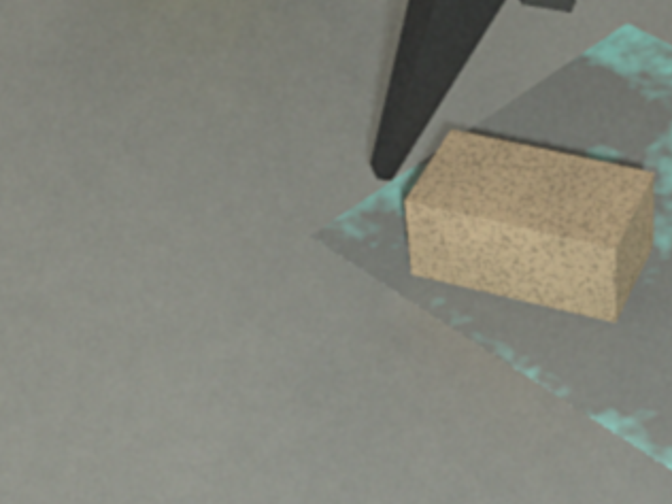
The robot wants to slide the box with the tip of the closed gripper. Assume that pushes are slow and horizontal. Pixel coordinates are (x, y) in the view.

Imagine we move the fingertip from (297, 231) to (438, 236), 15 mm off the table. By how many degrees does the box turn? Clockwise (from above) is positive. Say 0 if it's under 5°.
0
